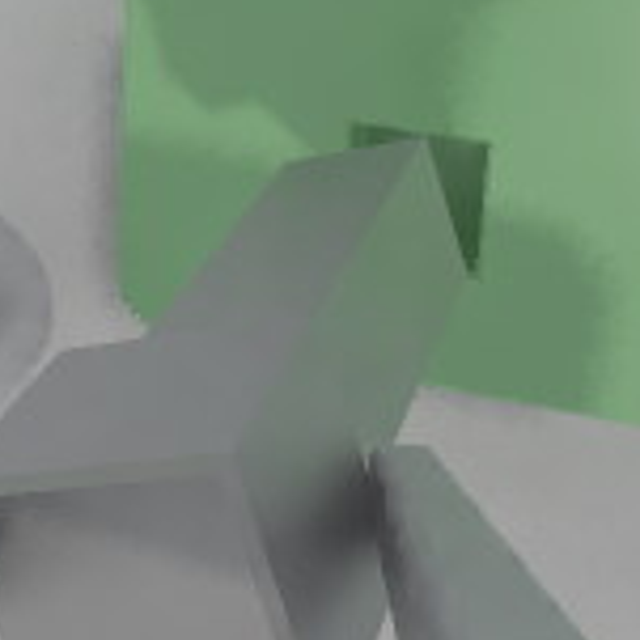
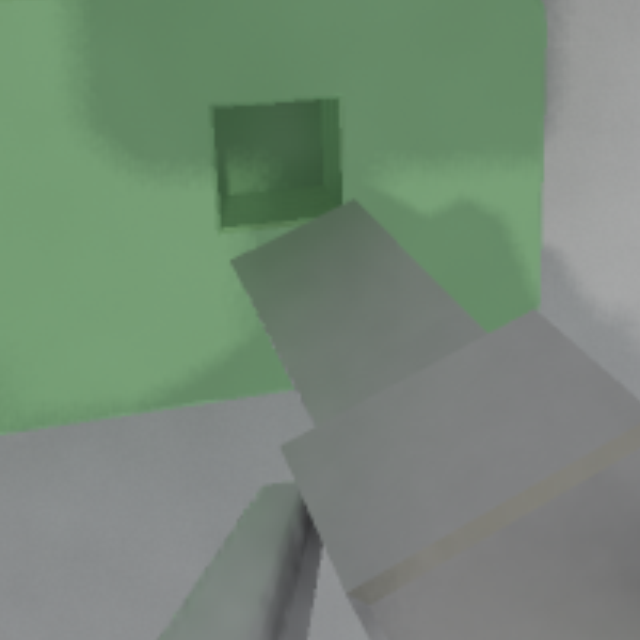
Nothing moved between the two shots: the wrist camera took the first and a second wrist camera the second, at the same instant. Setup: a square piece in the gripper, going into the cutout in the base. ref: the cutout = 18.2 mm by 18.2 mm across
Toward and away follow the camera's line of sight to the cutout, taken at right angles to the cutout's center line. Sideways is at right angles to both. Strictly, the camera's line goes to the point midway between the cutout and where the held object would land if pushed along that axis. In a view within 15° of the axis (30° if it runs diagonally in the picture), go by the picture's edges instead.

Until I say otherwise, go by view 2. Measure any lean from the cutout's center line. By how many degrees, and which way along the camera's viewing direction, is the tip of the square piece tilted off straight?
2° away from the camera
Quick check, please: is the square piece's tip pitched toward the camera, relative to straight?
No
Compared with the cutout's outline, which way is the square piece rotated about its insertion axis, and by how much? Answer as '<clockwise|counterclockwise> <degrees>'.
counterclockwise 21
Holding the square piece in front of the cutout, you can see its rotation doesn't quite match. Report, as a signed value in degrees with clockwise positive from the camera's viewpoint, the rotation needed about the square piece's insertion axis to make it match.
+21 degrees
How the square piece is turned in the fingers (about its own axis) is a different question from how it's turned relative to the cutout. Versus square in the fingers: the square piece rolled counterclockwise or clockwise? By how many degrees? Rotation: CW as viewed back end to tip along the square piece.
counterclockwise, 19°
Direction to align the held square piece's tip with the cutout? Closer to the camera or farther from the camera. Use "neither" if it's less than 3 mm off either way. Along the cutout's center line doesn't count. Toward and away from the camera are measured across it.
closer
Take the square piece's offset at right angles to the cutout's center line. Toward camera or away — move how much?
7.1 mm toward the camera.
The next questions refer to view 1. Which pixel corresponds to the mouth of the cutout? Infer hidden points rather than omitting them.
(412, 200)
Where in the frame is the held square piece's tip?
(375, 217)
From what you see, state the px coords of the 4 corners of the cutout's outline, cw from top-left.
(349, 125), (488, 144), (475, 275), (340, 252)
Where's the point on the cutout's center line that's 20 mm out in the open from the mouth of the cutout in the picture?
(383, 256)
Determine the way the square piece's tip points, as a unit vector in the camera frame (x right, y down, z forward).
[0.36, -0.26, 0.90]
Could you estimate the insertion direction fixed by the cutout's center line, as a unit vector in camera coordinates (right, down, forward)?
[0.32, -0.22, 0.92]
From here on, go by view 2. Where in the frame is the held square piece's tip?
(320, 286)
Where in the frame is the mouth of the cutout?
(280, 164)
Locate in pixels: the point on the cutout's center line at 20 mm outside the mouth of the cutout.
(306, 209)
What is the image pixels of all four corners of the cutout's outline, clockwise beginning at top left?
(212, 109), (339, 99), (344, 216), (221, 229)
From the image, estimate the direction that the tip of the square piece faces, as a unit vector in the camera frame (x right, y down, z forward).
[-0.36, -0.26, 0.90]
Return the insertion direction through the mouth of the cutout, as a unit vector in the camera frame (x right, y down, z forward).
[-0.32, -0.31, 0.89]
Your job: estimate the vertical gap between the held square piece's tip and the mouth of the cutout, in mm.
27.4 mm
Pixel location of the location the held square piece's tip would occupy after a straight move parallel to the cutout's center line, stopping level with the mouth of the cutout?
(283, 214)
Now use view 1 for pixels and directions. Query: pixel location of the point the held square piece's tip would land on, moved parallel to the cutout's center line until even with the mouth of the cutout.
(417, 144)
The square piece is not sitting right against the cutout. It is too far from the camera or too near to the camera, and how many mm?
Too near to the camera, by 7.2 mm.
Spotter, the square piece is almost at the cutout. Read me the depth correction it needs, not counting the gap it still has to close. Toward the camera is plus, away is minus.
-7.2 mm
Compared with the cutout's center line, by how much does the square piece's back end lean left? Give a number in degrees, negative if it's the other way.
+1
